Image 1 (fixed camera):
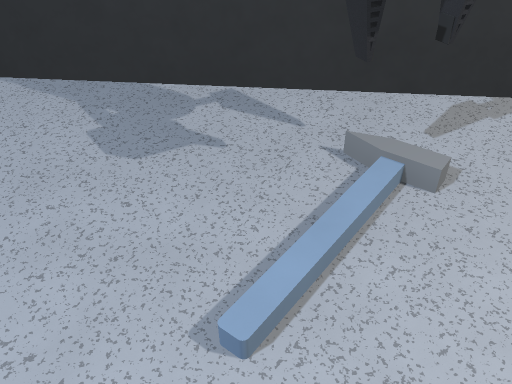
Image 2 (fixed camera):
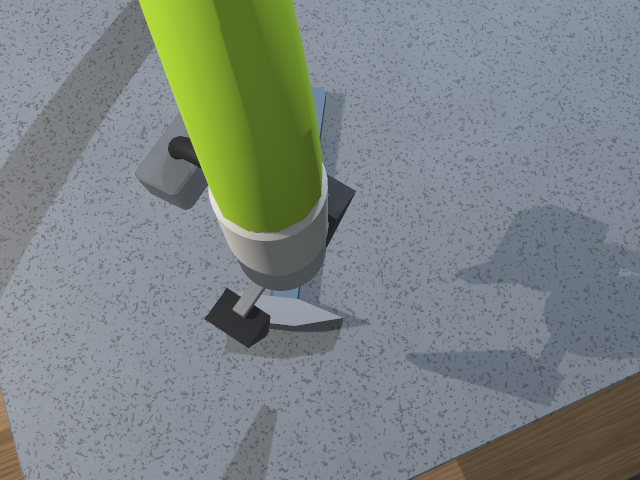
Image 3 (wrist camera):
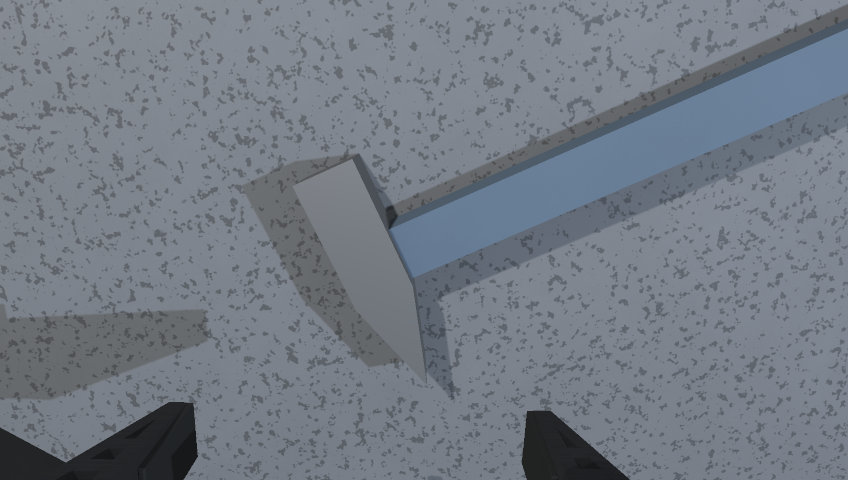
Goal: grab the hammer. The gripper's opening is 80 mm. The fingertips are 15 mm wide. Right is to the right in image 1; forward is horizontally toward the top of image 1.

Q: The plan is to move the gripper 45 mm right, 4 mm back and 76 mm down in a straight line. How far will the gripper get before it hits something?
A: All the way
